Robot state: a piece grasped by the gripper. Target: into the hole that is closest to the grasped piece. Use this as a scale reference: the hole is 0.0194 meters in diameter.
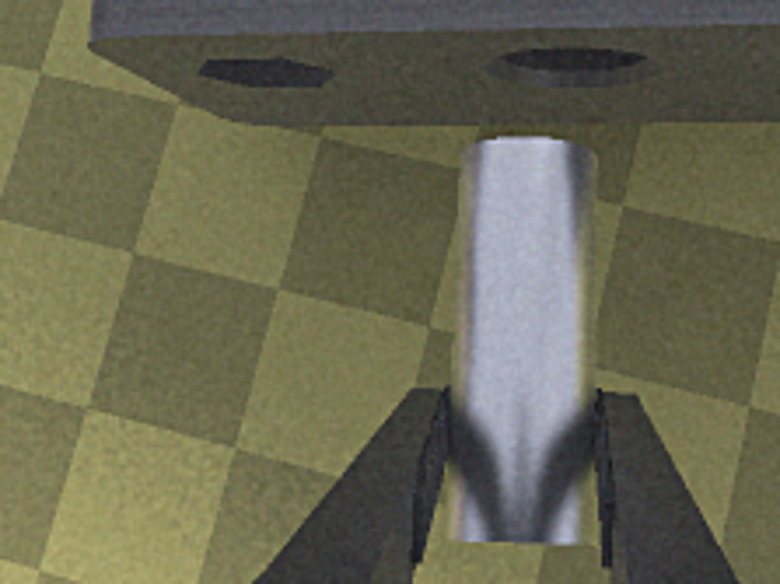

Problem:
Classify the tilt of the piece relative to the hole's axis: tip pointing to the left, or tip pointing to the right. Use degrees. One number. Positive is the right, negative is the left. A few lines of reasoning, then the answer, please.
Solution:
Tip at (528, 156)
30 mm back along its center line: (522, 399)
If it were straight, that would be at (525, 400)
The difference has a component of 2.3 px to the left
At about 8.3 px/mm, that's 2.3 / 8.3 = 0.3 mm
Its rear end leans asin(0.3 / 30) = 1° that way, so its tip points to the right
Answer: 1
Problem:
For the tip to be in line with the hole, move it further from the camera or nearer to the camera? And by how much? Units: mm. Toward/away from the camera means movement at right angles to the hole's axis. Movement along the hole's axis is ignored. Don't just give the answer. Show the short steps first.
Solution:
Tip at (528, 156), hole at (572, 69)
Gap along the axis ≈ 11.5 mm
Pushed straight in, it lands at (529, 68)
Its miss has a component of 0.7 px nearer to the camera
Scale that way ≈ 1.75 px/mm
Offset = 0.7 / 1.75 = 0.4 mm
Answer: 0.4 mm further
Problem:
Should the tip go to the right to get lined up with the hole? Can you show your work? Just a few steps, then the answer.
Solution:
Tip at (528, 156), hole at (572, 69)
Gap along the axis ≈ 11.5 mm
Pushed straight in, it lands at (529, 68)
Its miss has a component of 43.1 px to the left
Scale that way ≈ 7.77 px/mm
Offset = 43.1 / 7.77 = 5.5 mm
Answer: yes
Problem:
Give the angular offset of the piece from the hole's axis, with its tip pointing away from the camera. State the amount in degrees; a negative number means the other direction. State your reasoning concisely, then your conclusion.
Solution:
If it were straight, the piece would be seen about 81° from end-on
It's seen about 75° from end-on
Its rear end leans 81 - 75 = 6° nearer to the camera, so its tip points further from the camera
Answer: 6
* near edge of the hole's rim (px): (574, 51)
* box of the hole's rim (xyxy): [497, 51, 647, 85]
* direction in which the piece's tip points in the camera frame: [0.02, -0.95, 0.31]
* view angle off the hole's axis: 77°
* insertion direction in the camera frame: [0.01, -0.98, 0.20]
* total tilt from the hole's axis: 7°
